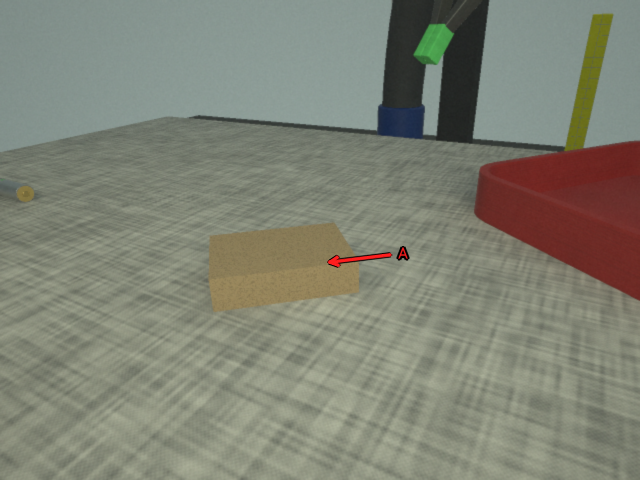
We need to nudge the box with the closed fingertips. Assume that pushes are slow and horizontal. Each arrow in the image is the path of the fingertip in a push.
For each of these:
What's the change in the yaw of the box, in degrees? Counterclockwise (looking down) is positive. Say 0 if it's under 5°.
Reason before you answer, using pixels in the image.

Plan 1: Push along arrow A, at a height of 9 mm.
Center of mass: (280, 262)
Path: (389, 254) to (329, 262)
Looking along the push, its line passes 4 mm left of the center of mass.
That leaves almost no lever to turn it.
Answer: 0
